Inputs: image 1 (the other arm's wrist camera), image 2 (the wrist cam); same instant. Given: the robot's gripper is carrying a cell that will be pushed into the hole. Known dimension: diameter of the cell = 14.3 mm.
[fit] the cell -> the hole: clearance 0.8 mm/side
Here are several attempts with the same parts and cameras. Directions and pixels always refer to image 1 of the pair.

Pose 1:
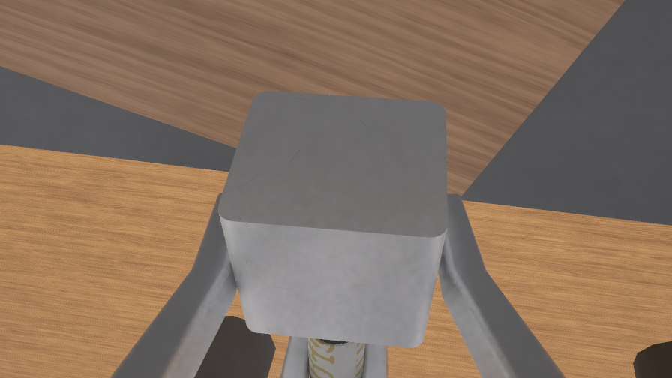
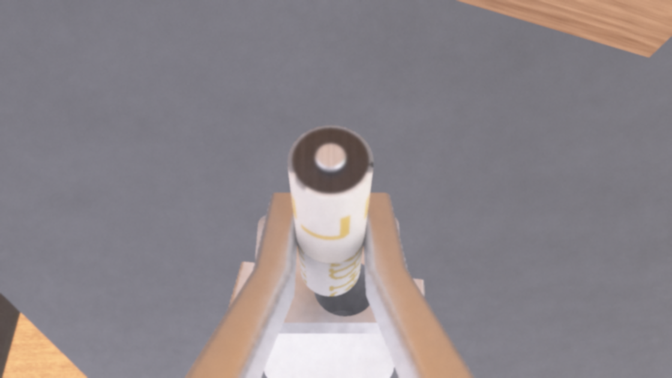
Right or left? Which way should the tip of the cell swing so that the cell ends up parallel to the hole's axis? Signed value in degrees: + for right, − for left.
-1

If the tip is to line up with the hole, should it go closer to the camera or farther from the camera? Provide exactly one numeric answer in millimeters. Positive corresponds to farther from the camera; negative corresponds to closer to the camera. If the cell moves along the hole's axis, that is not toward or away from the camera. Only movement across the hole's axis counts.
+0.6

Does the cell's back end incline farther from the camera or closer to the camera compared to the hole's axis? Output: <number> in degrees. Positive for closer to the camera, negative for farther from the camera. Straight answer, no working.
+6

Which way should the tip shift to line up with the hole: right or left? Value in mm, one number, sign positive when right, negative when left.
-3.6
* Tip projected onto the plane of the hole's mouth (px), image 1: [336, 297]

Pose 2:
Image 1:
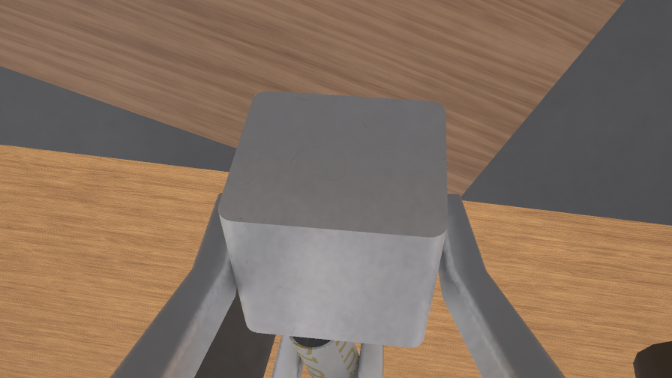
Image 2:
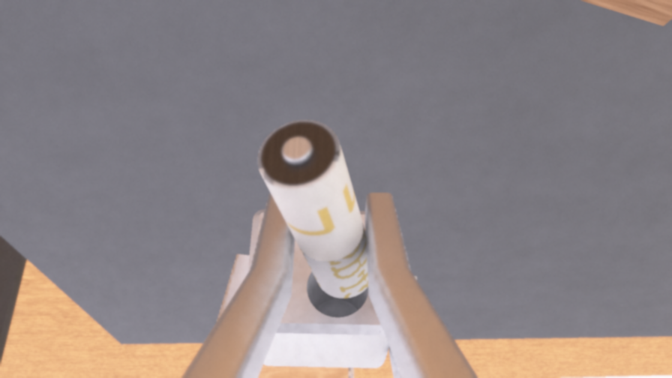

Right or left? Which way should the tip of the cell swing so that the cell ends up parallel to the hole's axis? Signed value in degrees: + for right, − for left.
+11

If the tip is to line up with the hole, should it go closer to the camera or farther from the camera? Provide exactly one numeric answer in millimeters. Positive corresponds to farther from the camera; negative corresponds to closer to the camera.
-0.3

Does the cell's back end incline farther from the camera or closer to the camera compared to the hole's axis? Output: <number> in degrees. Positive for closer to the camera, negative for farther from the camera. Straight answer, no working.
0

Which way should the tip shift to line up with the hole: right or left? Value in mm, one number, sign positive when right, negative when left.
+1.7
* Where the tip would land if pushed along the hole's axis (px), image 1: [312, 295]

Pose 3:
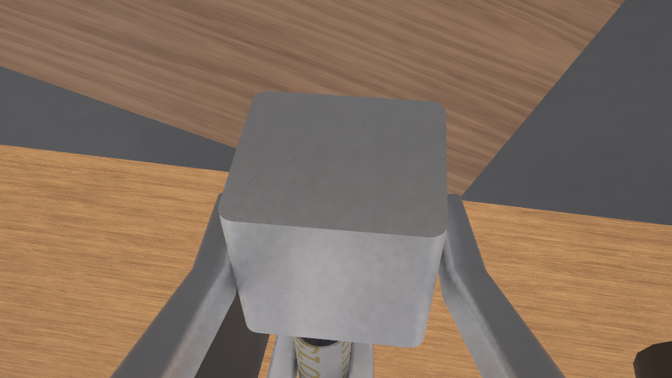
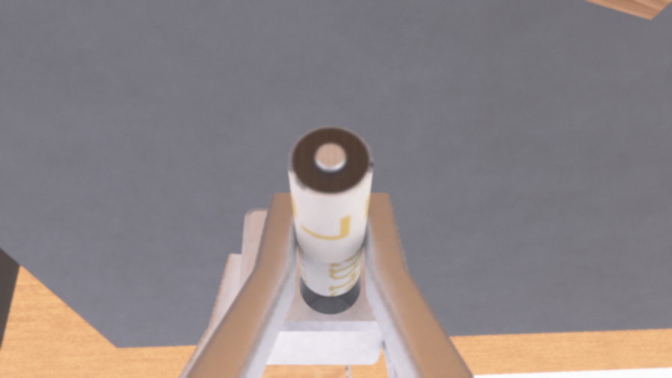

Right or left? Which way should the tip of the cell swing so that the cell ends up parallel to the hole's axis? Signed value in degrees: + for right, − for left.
0

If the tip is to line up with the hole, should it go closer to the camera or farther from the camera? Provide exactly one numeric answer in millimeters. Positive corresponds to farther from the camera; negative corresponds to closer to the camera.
0.0

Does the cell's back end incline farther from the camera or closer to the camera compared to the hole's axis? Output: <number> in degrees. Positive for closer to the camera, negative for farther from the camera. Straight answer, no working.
0

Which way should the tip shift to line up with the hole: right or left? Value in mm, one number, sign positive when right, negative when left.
0.0
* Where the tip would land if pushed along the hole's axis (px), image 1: [320, 296]

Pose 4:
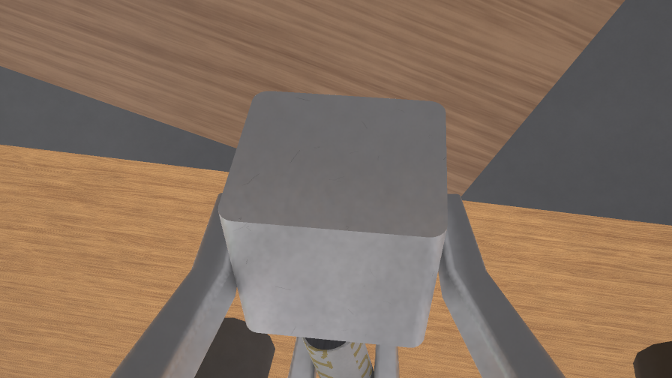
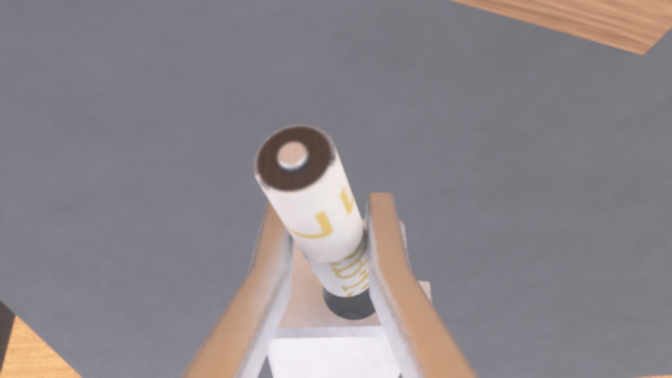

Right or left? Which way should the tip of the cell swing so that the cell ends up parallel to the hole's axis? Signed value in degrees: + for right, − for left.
+11

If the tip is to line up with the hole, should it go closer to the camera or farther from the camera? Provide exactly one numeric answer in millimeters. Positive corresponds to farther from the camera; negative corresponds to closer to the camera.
+0.5

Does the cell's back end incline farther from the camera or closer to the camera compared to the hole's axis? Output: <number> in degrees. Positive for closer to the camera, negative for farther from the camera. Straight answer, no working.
+6

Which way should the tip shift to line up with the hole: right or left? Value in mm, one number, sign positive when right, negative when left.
-1.7
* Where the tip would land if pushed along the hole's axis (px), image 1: [327, 297]
